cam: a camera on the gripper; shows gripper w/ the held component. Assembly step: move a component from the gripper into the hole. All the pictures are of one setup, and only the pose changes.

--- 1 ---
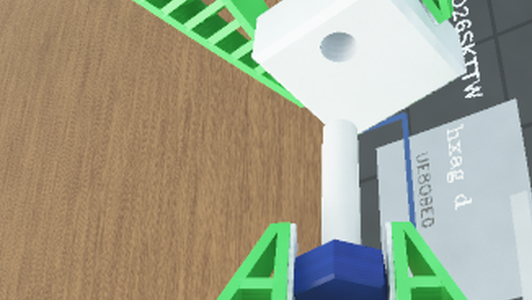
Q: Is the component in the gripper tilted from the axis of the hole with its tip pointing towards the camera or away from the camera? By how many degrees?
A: 0°
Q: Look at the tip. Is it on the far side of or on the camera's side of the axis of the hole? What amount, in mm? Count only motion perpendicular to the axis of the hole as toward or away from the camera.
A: 0.0 mm
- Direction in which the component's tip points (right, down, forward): [0.02, -0.57, 0.82]

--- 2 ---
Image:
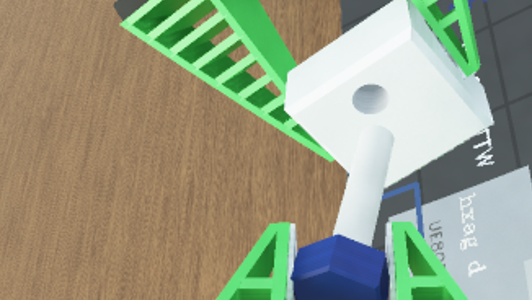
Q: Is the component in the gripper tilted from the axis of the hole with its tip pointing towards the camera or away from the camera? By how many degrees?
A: Towards, 2°
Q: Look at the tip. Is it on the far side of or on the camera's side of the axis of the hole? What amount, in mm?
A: Camera's side, 6.9 mm
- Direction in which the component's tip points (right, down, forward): [0.22, -0.51, 0.83]

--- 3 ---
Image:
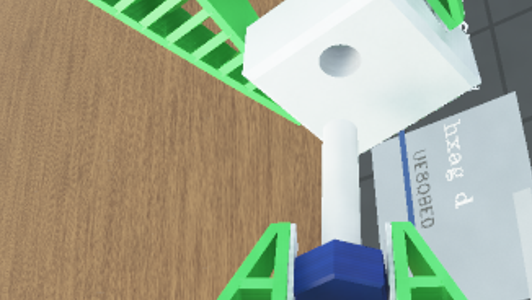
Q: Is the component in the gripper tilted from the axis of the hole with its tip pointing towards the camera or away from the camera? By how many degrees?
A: Away, 1°
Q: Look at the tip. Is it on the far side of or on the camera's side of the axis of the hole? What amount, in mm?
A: Far side, 7.6 mm
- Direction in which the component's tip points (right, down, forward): [0.02, -0.57, 0.82]

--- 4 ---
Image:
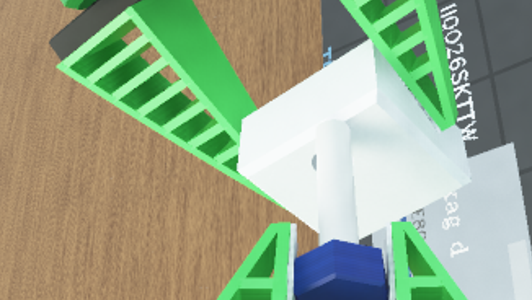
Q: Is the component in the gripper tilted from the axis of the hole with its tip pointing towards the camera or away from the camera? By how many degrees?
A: 0°
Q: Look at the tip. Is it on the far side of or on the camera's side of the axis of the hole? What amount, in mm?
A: Camera's side, 8.0 mm
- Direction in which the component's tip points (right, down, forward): [-0.02, -0.56, 0.83]

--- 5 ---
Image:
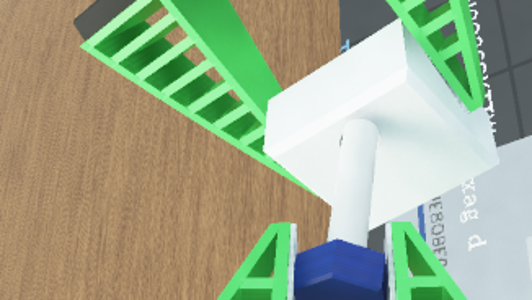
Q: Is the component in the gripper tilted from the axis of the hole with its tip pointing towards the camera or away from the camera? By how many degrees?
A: 0°
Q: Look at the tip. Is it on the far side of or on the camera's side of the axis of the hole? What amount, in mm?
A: Camera's side, 4.6 mm
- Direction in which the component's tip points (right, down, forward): [0.13, -0.57, 0.81]

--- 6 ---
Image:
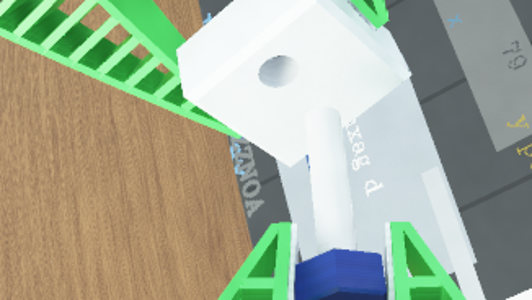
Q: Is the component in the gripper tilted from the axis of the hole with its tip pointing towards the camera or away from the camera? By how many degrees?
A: Towards, 5°
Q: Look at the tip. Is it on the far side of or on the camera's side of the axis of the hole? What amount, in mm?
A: Far side, 1.5 mm
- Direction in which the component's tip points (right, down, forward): [-0.08, -0.68, 0.72]

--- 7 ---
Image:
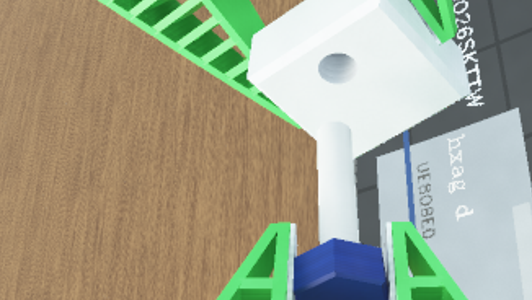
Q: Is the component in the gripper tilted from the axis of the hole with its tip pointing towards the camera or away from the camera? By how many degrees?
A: Away, 1°
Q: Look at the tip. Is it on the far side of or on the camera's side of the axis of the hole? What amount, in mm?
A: Far side, 1.2 mm
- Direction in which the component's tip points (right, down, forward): [-0.01, -0.55, 0.84]

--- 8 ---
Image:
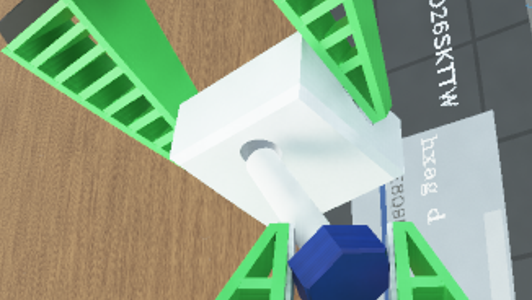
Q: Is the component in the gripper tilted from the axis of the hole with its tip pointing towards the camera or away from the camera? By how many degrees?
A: Away, 20°
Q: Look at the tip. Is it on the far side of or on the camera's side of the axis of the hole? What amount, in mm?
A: Camera's side, 2.2 mm
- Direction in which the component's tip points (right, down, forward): [-0.40, -0.32, 0.86]
